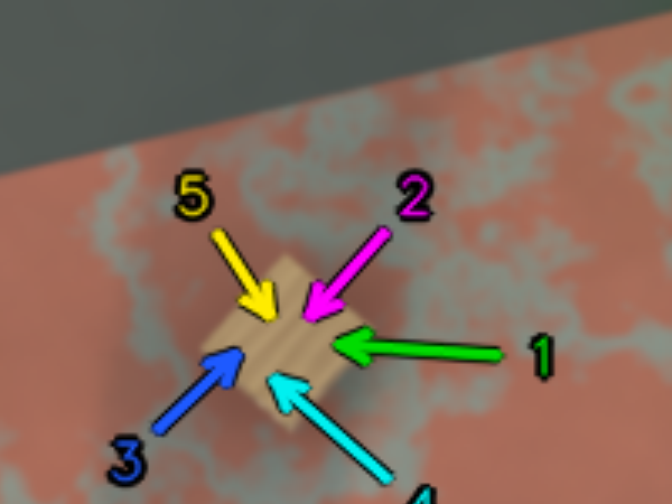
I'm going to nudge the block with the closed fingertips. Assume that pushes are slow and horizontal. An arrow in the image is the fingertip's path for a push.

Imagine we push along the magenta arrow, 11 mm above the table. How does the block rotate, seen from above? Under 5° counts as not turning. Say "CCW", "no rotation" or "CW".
no rotation
